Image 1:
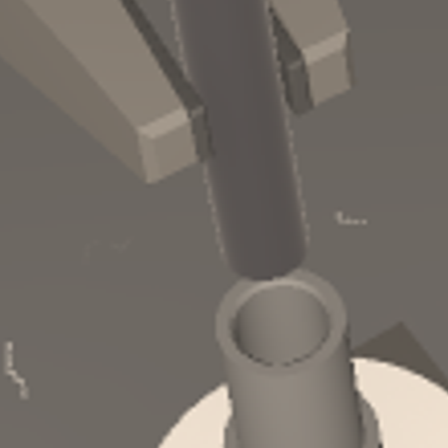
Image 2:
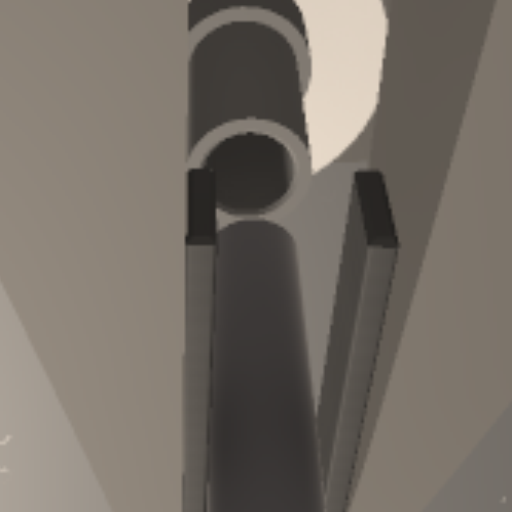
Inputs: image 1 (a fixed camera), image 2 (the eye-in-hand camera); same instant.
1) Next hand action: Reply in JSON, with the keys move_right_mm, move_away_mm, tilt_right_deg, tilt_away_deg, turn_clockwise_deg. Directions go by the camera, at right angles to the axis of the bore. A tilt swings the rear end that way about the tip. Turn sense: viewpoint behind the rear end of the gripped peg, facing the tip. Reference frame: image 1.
{"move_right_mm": 0.2, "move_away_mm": 0.2, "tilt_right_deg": 0, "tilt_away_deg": 0, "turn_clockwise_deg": 0}
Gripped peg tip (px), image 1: (264, 244)
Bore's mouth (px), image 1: (280, 321)
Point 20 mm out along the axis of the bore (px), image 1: (263, 228)
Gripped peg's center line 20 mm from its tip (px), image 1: (246, 146)
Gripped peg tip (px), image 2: (251, 257)
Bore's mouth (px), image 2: (248, 175)
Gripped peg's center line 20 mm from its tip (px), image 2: (258, 375)
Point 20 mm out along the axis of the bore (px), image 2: (255, 272)
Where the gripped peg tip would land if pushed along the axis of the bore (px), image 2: (246, 176)
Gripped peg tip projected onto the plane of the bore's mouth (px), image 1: (279, 323)
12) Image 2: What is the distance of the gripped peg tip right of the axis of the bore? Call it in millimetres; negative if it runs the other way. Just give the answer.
-0.3
